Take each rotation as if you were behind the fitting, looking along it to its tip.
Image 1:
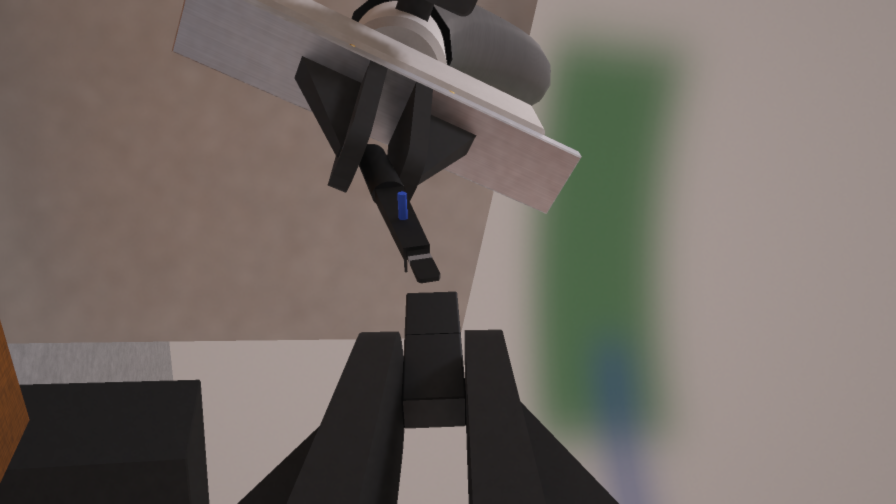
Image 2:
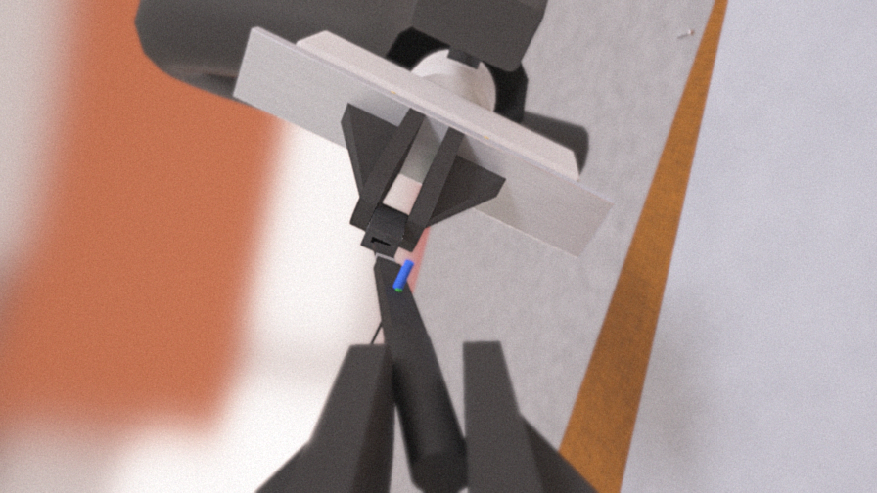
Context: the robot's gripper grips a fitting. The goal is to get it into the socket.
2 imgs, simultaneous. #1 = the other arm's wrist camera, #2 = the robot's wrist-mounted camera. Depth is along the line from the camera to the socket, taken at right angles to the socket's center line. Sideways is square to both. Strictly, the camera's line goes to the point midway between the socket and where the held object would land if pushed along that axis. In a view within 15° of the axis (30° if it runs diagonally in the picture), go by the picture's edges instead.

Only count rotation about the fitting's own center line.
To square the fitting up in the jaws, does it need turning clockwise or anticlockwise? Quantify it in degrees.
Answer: 27° anticlockwise

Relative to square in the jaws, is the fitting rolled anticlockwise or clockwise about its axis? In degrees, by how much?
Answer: 27° clockwise

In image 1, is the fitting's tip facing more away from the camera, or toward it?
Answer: toward

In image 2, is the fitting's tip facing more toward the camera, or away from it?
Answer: away
